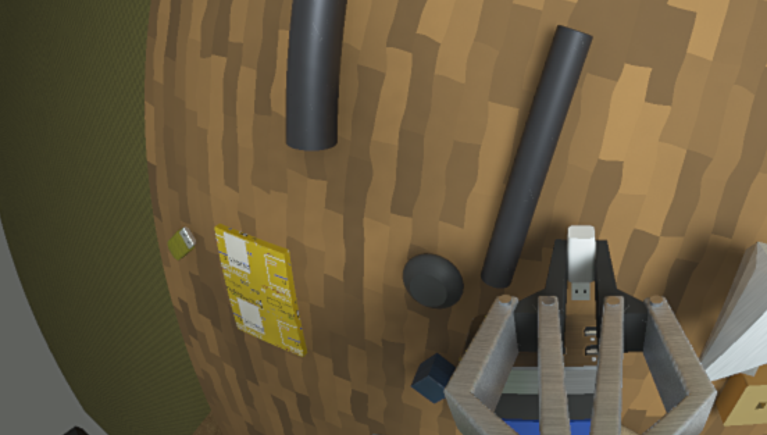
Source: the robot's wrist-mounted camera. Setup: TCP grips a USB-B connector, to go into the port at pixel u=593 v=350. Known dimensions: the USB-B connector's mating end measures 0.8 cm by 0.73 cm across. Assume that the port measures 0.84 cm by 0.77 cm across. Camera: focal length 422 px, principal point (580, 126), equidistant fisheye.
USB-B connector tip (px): (580, 295)
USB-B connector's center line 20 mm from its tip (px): (581, 261)
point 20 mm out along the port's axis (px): (593, 318)
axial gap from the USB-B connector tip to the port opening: 28.4 mm

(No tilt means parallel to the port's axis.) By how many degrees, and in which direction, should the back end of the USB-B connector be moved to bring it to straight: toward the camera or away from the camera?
6°, away from the camera

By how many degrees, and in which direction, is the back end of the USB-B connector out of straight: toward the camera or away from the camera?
6°, toward the camera

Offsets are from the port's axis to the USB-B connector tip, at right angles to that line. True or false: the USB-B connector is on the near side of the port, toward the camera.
False

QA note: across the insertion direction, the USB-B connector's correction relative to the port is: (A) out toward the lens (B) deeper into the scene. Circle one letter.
A

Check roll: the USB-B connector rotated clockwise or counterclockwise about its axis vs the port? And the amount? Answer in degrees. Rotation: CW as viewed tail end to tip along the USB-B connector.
Unclear from this view: somewhere between 12° clockwise and 18° counterclockwise. I'd look again from closer, or from another side.
